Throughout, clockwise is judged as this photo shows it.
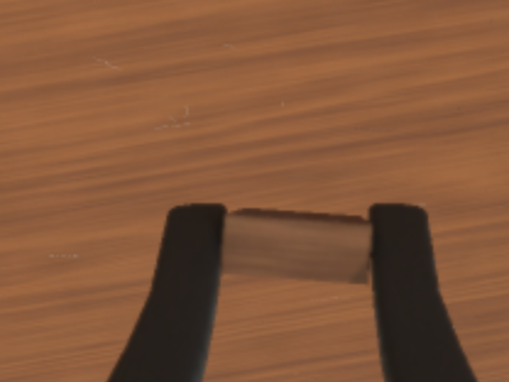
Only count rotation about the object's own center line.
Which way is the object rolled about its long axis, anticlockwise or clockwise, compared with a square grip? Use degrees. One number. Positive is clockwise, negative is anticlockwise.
4
